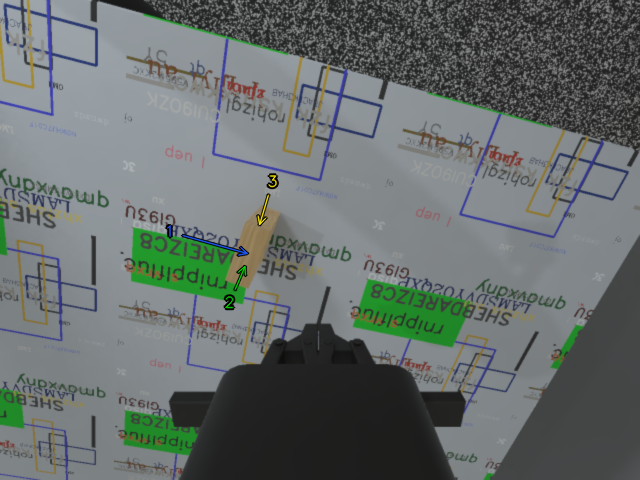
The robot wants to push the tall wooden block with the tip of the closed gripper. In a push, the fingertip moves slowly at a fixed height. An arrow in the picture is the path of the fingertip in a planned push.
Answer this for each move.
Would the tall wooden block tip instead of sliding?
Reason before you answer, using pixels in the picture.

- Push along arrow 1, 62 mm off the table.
Center of mass: [255, 243]
Path: [182, 235] to [247, 253]
The push is 62 mm up, and the edge of the base is 10 mm past the center of mass.
Tipping takes table friction over about 0.2, and most tables have more.
Answer: Yes.
